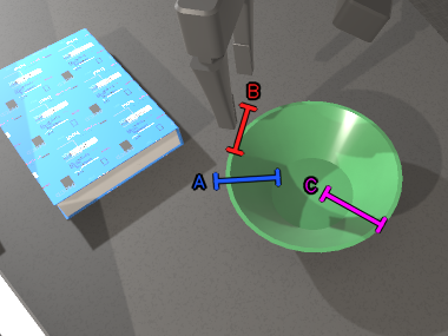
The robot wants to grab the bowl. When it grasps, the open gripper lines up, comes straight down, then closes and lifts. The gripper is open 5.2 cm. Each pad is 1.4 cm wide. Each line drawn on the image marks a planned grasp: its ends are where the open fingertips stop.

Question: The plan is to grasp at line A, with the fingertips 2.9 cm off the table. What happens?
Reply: It swings in the fingers, since they grip too far from its center of mass.
